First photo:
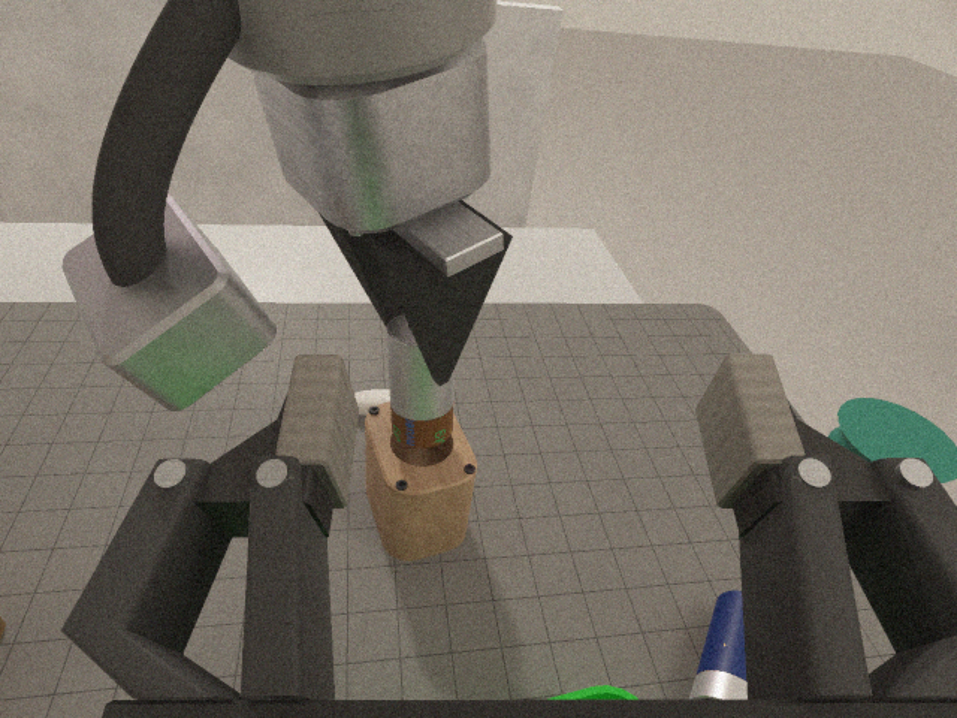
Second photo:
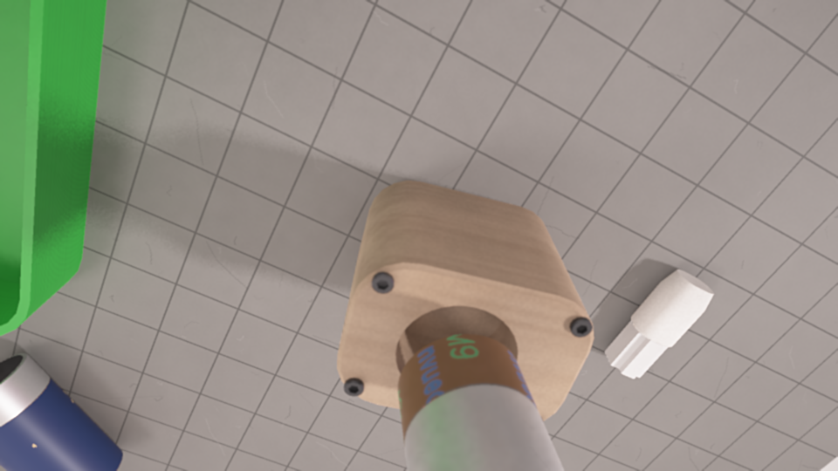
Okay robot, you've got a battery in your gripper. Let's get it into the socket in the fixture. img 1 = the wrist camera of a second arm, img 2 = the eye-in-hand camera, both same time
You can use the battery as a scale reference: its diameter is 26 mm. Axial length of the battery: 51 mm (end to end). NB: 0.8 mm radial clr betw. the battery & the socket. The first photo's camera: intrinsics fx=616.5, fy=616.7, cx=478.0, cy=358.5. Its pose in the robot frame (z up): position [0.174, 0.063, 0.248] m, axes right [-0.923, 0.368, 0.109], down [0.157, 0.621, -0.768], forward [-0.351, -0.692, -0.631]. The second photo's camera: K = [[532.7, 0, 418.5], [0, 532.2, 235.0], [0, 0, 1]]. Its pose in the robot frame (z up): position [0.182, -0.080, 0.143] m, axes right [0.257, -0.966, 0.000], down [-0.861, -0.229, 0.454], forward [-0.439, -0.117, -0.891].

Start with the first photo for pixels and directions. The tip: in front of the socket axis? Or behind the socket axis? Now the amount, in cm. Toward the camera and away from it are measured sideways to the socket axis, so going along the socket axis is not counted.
In front, 0.03 cm

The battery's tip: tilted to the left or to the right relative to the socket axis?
Right

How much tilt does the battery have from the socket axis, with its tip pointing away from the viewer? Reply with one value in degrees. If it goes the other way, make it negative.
-6

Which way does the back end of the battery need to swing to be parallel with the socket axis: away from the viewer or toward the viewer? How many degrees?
Toward, 6°
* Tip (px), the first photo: [422, 428]
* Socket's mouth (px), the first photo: [421, 441]
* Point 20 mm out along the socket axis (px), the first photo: [424, 408]
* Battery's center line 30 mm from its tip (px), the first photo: [421, 370]
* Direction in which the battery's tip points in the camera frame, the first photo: [-0.04, 0.83, 0.55]
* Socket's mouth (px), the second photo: [456, 356]
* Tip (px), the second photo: [458, 382]
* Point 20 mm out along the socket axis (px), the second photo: [463, 424]
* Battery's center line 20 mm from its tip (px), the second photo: [480, 461]
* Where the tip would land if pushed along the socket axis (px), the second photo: [456, 355]
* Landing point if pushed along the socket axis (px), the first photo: [421, 442]
